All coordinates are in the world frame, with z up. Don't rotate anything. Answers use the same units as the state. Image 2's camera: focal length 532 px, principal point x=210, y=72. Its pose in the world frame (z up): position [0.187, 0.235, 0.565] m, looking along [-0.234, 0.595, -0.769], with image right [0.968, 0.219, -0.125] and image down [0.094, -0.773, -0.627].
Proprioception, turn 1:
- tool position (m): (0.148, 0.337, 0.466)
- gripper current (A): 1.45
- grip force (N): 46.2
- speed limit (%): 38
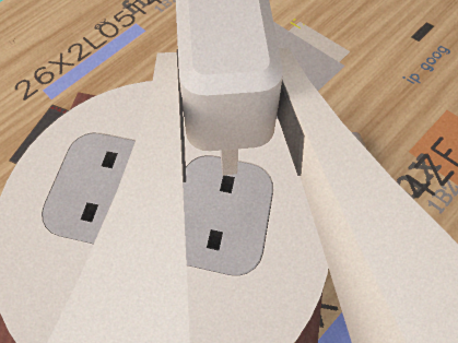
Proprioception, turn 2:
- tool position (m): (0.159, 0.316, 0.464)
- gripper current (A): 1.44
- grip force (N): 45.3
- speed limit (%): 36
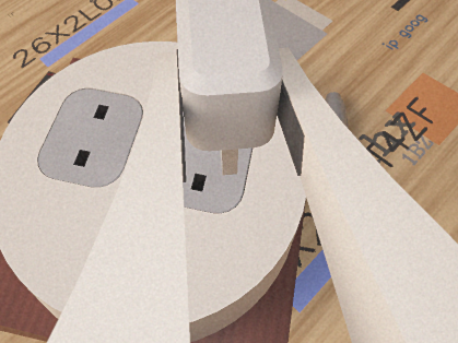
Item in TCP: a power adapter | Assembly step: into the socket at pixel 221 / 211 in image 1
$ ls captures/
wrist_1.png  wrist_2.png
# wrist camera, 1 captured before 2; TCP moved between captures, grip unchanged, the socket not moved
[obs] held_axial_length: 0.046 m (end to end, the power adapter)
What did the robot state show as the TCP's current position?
(0.159, 0.316, 0.464)
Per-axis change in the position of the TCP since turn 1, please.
(0.011, -0.021, -0.002)
